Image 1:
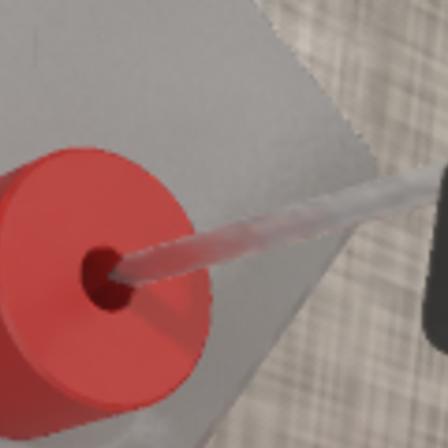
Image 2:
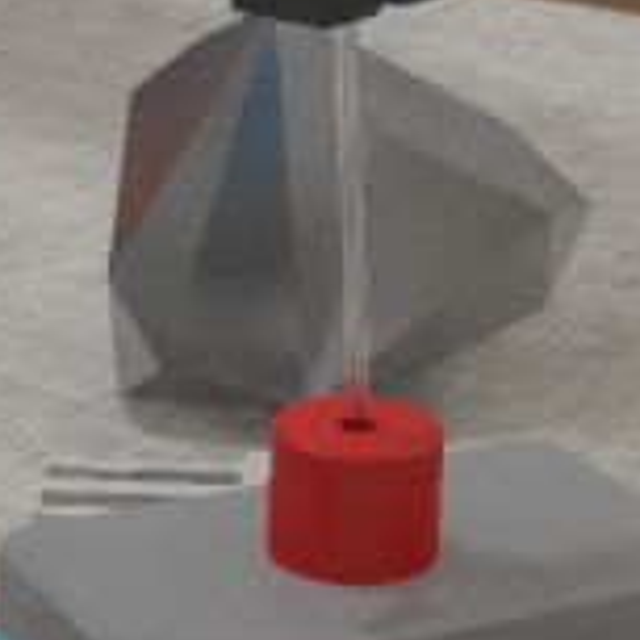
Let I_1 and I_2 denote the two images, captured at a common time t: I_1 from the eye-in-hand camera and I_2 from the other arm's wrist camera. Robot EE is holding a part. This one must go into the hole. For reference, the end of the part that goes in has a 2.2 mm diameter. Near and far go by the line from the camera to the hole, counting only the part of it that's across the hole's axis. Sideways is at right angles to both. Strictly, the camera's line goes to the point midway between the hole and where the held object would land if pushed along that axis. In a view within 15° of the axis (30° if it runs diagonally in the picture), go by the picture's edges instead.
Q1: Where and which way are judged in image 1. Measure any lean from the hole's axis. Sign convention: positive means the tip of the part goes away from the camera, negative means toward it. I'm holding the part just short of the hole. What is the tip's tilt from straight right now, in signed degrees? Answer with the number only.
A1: 5
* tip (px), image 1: (110, 276)
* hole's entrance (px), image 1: (108, 279)
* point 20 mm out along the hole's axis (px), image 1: (285, 213)
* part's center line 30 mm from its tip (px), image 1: (368, 202)
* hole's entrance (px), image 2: (358, 424)
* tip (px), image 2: (359, 422)
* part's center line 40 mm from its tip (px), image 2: (346, 40)
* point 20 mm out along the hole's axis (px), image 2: (368, 235)
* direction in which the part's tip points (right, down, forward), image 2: [0.03, 0.95, 0.31]
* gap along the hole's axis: 0.2 mm
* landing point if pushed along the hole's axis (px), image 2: (359, 423)
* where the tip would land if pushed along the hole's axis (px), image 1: (109, 277)
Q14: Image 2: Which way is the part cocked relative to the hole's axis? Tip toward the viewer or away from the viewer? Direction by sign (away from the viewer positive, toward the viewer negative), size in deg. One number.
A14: 3
